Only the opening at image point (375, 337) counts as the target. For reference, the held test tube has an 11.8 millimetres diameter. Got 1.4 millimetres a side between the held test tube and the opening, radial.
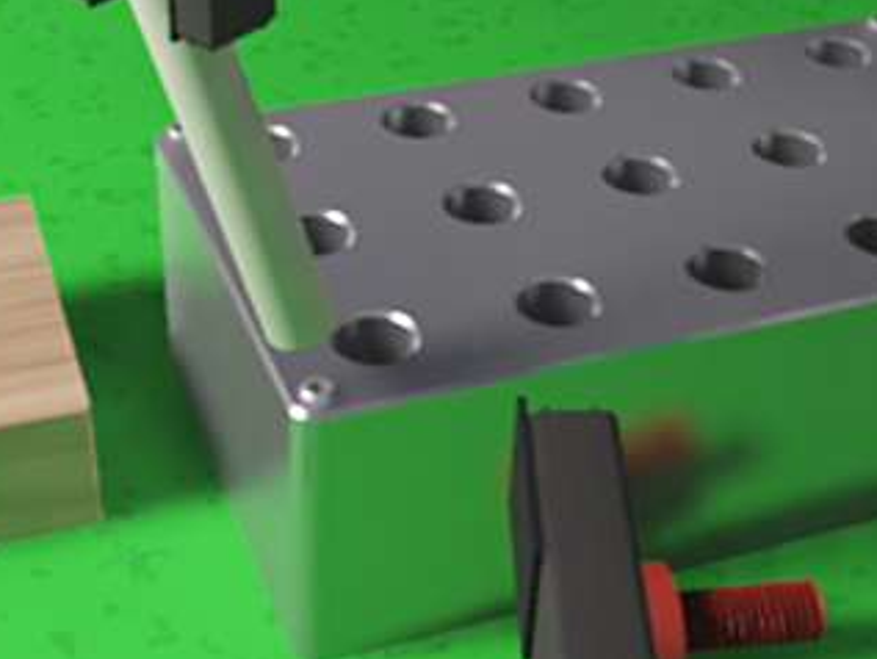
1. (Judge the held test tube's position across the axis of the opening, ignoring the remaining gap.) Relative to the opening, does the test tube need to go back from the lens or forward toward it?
Back from the lens, 14.4 mm.
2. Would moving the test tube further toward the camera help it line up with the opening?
No
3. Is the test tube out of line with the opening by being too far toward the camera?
Yes
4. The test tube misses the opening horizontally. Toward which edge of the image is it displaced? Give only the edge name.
left
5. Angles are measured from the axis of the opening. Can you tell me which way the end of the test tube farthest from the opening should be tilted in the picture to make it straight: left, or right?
Right
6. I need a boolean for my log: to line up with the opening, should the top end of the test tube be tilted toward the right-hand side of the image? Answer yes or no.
yes
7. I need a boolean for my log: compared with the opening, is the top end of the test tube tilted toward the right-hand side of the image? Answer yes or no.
no
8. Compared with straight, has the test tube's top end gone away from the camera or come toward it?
Away
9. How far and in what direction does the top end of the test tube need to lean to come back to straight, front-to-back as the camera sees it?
5° toward the camera
